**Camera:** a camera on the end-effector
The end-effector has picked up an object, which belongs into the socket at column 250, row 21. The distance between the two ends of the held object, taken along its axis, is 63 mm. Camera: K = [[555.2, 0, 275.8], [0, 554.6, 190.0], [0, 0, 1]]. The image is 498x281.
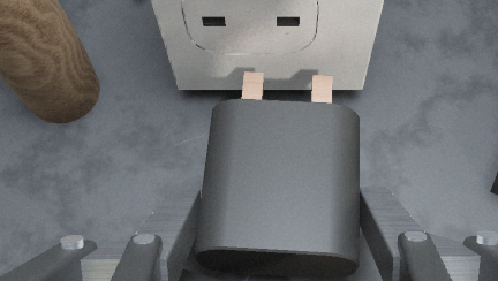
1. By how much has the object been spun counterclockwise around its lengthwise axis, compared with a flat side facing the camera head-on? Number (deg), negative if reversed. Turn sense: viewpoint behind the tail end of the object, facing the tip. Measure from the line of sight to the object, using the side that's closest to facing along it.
2

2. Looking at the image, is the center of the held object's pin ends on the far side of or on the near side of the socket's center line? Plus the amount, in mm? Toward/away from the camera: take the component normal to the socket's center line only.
far side, 19.3 mm

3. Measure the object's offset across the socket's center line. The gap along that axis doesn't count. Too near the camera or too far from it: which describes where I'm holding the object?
Too far from it.

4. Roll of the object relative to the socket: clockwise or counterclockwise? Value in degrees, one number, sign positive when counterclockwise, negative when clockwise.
0

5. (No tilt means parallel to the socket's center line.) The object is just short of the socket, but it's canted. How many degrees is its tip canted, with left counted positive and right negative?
-3°

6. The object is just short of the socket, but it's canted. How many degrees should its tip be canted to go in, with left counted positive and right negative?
+3°

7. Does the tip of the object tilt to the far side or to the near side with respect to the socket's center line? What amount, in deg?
far side, 1 deg
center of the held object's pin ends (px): [288, 76]
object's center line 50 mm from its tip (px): [279, 220]
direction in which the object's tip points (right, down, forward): [0.06, -0.91, 0.41]
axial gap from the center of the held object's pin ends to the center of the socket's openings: 5.9 mm
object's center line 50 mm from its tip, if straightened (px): [288, 221]
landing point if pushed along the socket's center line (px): [288, 61]
